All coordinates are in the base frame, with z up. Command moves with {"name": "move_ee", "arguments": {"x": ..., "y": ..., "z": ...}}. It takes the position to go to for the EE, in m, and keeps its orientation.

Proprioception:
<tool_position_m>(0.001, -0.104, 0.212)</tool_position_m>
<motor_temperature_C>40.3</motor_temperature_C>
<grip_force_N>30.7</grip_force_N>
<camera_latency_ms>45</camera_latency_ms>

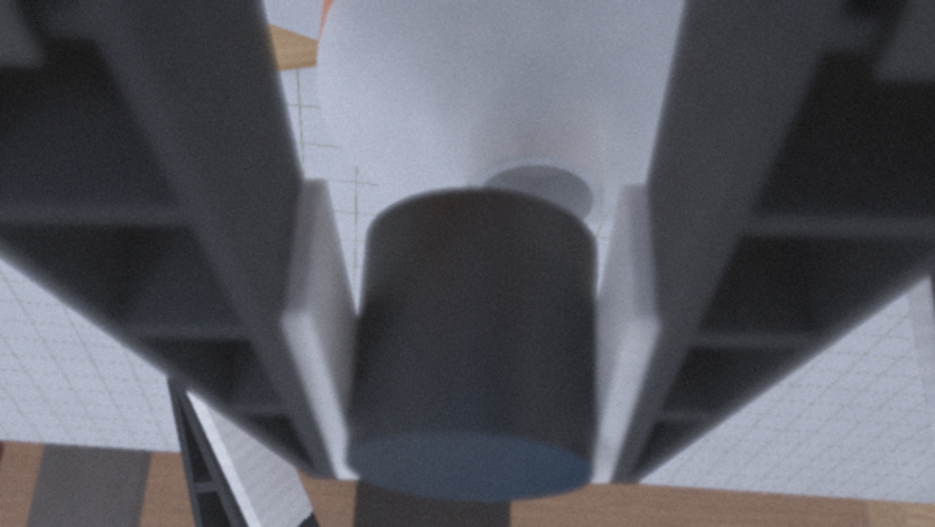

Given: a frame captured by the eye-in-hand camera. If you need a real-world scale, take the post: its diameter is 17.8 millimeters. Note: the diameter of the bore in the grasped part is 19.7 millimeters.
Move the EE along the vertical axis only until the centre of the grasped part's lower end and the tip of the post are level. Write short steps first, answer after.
Now at (0.001, -0.104, 0.212)
Move by (0.000, 0.000, -0.018)
x: 0.001 + 0.000 = 0.001
y: -0.104 + 0.000 = -0.104
z: 0.212 - 0.018 = 0.194
Final answer: {"name": "move_ee", "arguments": {"x": 0.001, "y": -0.104, "z": 0.194}}

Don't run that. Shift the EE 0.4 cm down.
{"name": "move_ee", "arguments": {"x": 0.001, "y": -0.104, "z": 0.208}}
